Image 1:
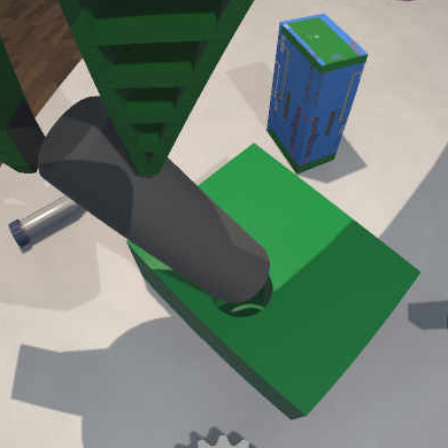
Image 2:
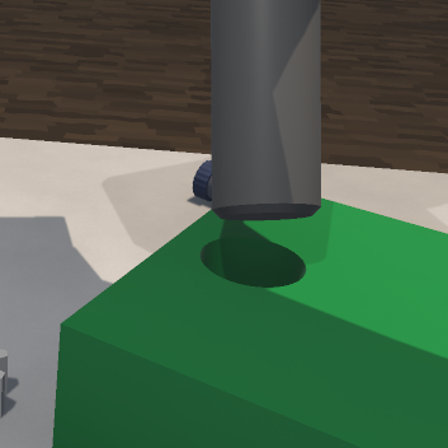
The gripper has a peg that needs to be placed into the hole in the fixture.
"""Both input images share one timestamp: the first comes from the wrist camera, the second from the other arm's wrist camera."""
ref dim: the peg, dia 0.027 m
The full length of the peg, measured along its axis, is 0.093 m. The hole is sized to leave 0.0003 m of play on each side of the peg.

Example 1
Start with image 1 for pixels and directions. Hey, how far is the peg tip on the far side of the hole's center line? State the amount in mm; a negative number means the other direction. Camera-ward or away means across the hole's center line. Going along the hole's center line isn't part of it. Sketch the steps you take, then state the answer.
Image 1: bottom at (241, 273), hole at (240, 286)
Image 2: bottom at (265, 216), hole at (252, 260)
Let g be the gap along the axis, d the offset away from image 1's camera, and s the offset to the right in image 1
s ≈ 0.1 mm
In image 1 it looks 5.6 mm out along the axis: 0.35 g + 0.94 d = 5.6
In image 2 it looks 11.6 mm out along the axis: 0.89 g + 0.17 d - 0.42 s = 11.6
Solving: g = 12.9 mm, d = 1.2 mm
Answer: 1.2
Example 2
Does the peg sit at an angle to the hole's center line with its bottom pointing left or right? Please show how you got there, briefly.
Bottom at (241, 273)
50 mm back along its center line: (165, 213)
If it were straight, that would be at (247, 209)
The difference has a component of 83.7 px left
At about 3.24 px/mm, that's 83.7 / 3.24 = 25.8 mm
Its upper end leans asin(25.8 / 50) = 31° that way, so its bottom points right
Answer: right
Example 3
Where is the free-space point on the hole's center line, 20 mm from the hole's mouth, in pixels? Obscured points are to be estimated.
(242, 269)
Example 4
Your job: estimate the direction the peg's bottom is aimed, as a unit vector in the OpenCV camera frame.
[0.45, 0.55, 0.70]
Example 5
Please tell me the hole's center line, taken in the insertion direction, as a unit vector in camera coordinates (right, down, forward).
[-0.08, 0.59, 0.80]
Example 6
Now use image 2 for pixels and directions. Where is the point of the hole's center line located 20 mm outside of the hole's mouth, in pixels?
(266, 190)
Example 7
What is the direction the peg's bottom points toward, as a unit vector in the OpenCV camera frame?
[0.01, 1.00, 0.01]
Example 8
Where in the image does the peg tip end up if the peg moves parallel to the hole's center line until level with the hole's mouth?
(257, 261)
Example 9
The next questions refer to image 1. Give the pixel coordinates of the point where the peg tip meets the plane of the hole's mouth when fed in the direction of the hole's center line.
(241, 284)
